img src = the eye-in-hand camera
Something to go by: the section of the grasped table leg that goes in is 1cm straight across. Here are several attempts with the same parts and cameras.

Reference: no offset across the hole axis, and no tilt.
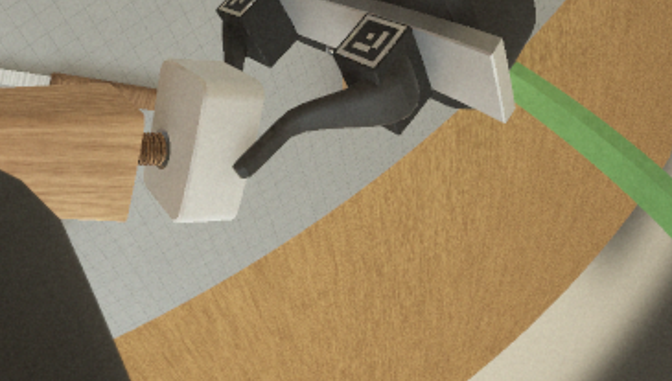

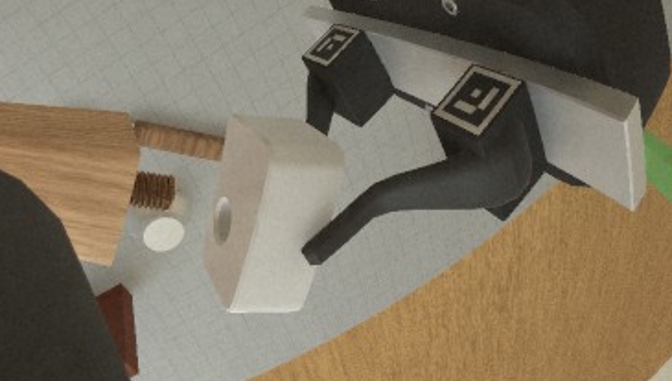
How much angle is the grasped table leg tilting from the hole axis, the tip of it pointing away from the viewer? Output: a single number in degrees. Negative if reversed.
-1
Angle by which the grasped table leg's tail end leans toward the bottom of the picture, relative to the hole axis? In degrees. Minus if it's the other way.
-5
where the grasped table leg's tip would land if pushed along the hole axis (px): (209, 195)

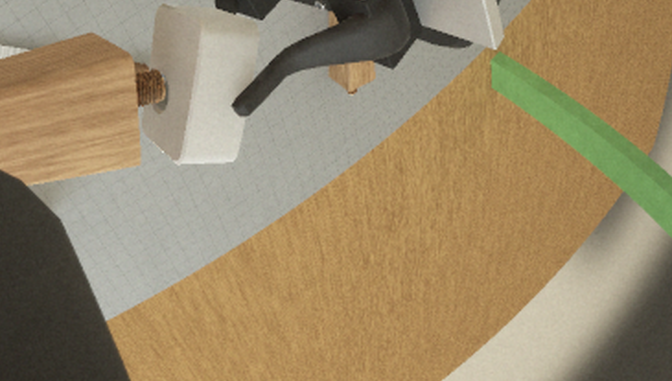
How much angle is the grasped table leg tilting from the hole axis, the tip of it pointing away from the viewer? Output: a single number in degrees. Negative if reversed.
-3
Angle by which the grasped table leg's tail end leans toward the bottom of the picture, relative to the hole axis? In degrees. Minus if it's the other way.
13
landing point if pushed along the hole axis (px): (165, 85)

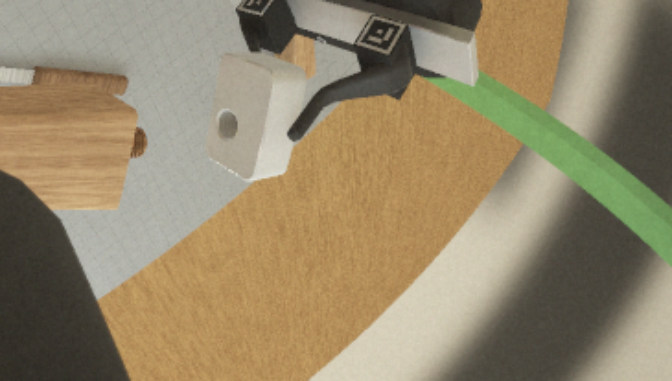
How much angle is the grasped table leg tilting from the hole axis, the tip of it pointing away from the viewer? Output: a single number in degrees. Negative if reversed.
-1
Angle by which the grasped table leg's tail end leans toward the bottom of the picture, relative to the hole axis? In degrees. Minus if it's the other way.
-4
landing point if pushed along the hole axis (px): (234, 130)
